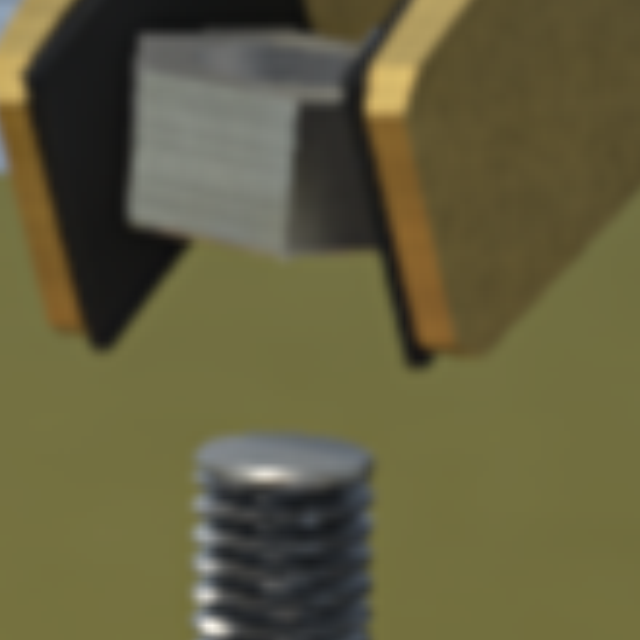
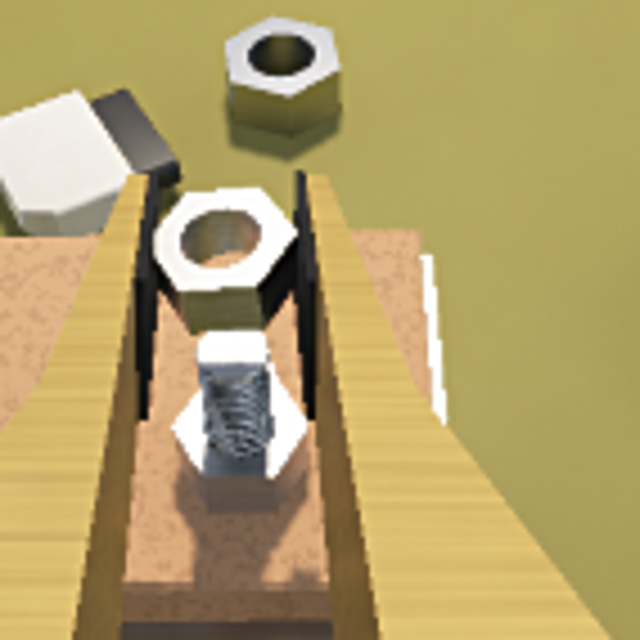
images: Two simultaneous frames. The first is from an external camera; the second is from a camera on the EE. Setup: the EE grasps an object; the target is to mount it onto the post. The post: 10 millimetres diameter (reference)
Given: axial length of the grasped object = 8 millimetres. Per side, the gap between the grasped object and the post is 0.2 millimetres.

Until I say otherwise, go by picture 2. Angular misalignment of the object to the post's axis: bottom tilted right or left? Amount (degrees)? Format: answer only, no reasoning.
Right, 4°
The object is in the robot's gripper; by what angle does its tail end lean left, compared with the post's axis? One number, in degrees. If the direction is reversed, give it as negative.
4
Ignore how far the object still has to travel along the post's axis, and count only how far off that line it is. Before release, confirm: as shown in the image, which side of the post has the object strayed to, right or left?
Right
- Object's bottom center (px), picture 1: [276, 218]
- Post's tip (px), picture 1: [284, 452]
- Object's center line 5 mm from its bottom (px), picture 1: [284, 128]
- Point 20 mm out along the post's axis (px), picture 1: [290, 89]
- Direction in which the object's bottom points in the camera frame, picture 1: [-0.07, 0.99, 0.15]
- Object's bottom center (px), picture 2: [230, 283]
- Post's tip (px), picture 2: [232, 350]
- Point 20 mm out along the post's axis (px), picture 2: [221, 245]
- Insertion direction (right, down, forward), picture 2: [0.07, 0.81, 0.59]
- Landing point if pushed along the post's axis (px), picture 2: [237, 350]
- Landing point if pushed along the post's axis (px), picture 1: [273, 451]
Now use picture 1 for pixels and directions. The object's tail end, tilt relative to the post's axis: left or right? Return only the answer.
Right
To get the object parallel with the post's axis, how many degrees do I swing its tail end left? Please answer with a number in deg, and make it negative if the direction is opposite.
4
